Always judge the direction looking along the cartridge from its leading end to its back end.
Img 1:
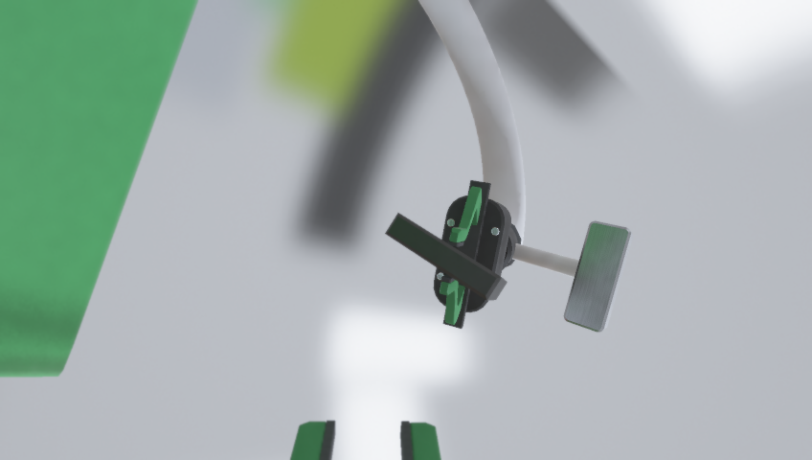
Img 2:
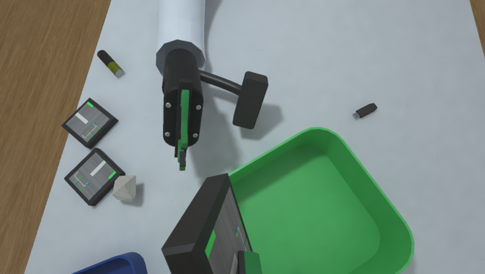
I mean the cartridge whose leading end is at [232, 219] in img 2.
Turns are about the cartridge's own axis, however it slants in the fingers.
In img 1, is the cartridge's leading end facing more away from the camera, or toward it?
toward

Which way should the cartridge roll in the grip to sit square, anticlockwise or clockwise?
anticlockwise
